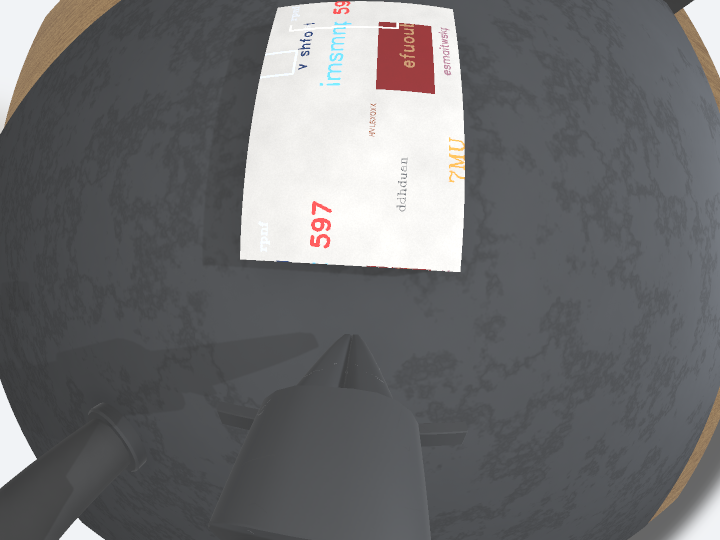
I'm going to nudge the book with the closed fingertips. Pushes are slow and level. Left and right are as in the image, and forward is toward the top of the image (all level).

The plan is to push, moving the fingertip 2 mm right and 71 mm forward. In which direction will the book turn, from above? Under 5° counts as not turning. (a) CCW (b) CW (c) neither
c
